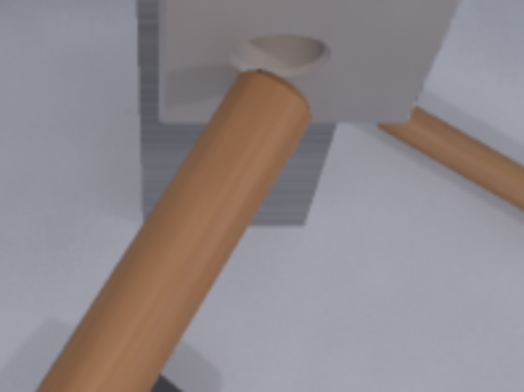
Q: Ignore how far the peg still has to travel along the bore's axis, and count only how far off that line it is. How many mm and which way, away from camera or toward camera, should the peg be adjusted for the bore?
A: 2.5 mm toward the camera.
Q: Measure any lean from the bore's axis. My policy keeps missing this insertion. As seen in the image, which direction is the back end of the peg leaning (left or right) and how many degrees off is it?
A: Left, 33 degrees
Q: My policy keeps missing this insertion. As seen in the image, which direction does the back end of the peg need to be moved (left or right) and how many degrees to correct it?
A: Right, 33 degrees
